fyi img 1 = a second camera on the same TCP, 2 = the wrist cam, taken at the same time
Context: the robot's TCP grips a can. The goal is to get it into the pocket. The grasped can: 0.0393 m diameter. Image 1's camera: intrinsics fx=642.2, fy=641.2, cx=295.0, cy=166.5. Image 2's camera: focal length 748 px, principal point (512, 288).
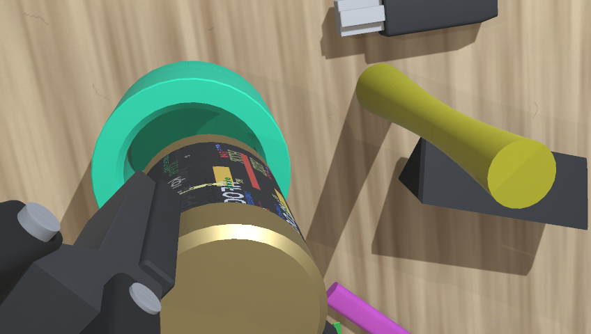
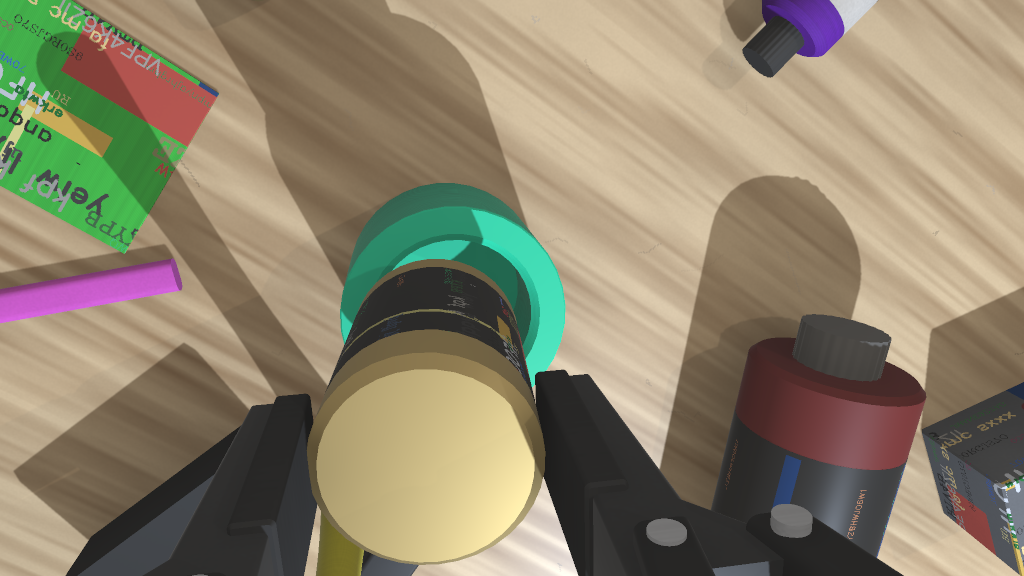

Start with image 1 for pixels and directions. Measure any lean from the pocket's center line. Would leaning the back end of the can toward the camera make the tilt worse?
No
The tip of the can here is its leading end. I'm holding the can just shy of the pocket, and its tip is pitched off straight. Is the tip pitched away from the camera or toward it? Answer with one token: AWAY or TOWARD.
TOWARD
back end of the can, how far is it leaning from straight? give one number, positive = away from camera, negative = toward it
+2.8°
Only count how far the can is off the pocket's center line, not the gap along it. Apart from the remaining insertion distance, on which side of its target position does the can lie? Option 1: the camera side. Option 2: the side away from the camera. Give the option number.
2
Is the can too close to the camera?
No.
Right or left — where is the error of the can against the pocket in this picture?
Right
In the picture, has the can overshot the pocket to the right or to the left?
It has overshot to the right.
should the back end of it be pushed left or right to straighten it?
left
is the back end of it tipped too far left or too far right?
right
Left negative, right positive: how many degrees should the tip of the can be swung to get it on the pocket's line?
3.1°
